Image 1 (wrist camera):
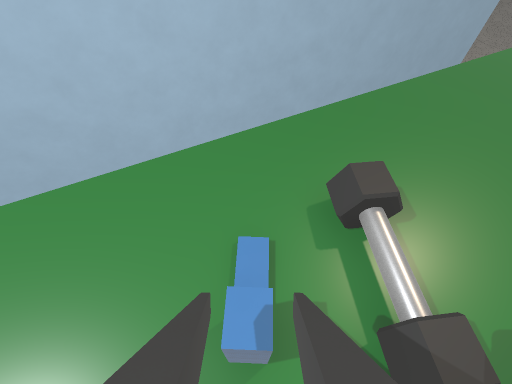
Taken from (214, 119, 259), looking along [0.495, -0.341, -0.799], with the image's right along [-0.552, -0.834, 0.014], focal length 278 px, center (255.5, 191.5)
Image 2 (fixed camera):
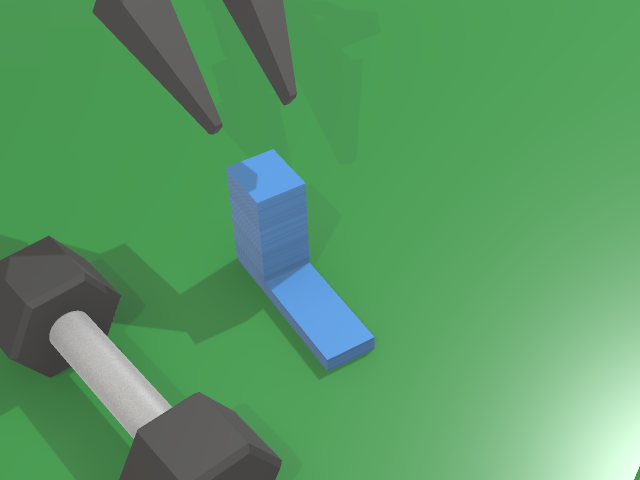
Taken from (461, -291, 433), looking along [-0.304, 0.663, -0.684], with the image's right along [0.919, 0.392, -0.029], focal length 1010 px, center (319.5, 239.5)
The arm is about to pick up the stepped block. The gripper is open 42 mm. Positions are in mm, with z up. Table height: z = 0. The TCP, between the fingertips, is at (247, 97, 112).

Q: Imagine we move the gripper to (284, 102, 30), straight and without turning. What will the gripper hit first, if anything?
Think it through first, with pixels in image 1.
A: Path of the gripper's tip: (251, 303) to (221, 295)
Height above the table: 112 mm to 30 mm
After 40 mm, a finger hits the stepped block at (272, 309).
Answer: The stepped block

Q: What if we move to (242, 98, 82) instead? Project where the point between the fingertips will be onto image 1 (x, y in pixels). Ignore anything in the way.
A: (256, 326)

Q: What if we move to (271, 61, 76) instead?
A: (276, 258)

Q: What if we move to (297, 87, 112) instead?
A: (220, 223)

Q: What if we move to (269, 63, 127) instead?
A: (283, 226)

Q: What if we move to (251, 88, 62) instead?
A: (259, 311)

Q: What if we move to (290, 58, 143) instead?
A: (269, 176)
